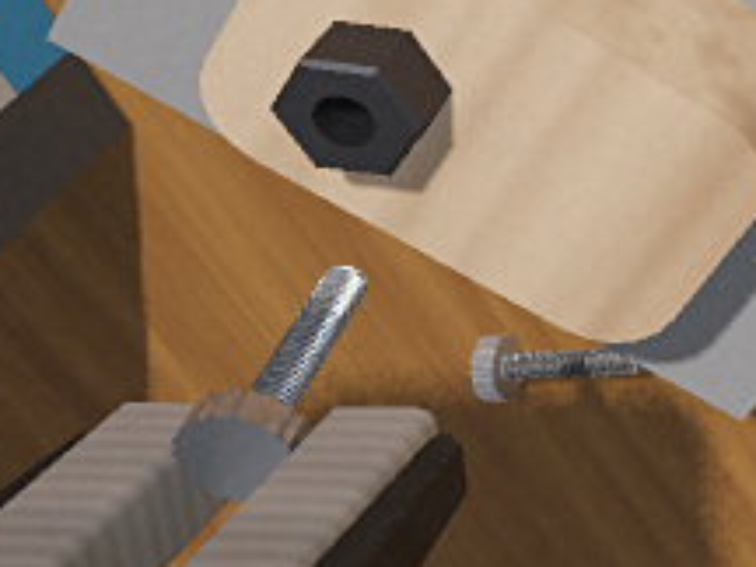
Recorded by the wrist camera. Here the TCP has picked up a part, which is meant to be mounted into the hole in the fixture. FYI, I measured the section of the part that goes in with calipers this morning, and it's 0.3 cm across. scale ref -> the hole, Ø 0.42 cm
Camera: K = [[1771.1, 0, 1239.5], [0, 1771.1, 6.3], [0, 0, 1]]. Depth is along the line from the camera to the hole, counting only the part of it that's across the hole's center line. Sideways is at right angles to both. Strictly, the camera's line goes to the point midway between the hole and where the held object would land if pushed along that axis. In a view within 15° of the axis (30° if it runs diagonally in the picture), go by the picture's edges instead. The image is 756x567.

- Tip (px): (346, 281)
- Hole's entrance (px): (343, 121)
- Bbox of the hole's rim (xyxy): [312, 95, 375, 147]
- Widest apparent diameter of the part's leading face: 47 px
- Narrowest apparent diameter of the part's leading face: 33 px
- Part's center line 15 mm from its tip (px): (249, 434)
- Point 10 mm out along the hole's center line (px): (271, 209)
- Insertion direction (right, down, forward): [0.02, -0.49, 0.87]
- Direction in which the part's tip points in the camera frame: [-0.04, -0.49, 0.87]
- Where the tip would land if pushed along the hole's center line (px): (368, 251)
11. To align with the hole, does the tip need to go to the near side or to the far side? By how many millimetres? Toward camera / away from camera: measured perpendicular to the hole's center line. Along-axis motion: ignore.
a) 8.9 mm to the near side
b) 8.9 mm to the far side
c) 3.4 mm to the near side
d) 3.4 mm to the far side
a
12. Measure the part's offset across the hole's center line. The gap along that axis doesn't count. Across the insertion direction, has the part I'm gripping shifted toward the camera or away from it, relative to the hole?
It has shifted away from the camera.
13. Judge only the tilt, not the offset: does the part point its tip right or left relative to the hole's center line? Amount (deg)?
Left, 3°
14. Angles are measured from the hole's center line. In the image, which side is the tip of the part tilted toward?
Left
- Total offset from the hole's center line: 11.0 mm
